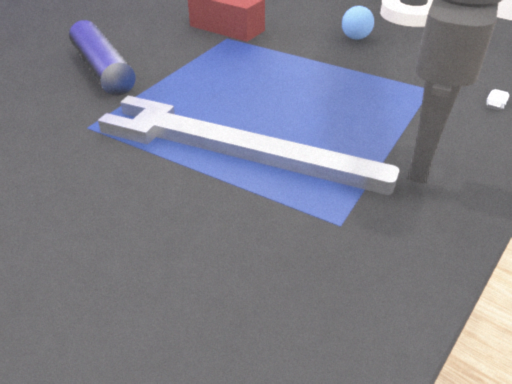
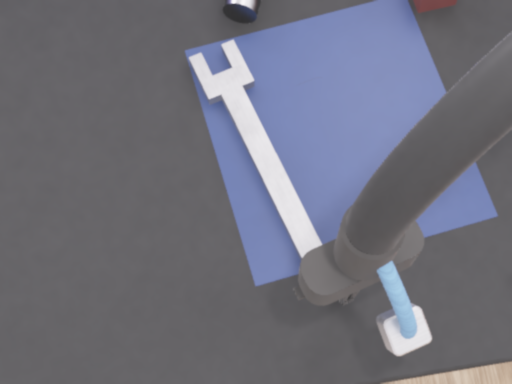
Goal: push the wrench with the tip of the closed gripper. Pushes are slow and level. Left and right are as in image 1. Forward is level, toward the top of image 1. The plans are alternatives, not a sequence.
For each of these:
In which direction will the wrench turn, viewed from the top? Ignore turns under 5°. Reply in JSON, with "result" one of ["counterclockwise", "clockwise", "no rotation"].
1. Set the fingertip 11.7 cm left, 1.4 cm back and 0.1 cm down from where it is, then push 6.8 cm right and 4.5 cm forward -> {"result": "counterclockwise"}
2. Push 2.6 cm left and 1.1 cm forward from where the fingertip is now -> {"result": "no rotation"}
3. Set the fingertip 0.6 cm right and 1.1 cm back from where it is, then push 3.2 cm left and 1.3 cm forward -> {"result": "no rotation"}
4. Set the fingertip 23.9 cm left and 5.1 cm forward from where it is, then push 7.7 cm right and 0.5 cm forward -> {"result": "no rotation"}
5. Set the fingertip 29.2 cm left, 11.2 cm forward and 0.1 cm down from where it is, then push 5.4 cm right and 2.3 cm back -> {"result": "no rotation"}
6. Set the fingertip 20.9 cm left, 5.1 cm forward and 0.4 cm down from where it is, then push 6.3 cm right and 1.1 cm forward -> {"result": "no rotation"}
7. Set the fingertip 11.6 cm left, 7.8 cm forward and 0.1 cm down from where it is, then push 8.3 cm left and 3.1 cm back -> {"result": "no rotation"}
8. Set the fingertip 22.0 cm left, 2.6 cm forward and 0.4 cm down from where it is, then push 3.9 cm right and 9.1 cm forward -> {"result": "clockwise"}
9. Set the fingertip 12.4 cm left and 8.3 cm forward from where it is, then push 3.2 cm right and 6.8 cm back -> {"result": "clockwise"}
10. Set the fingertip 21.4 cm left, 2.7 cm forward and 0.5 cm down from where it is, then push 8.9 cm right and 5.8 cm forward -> {"result": "no rotation"}
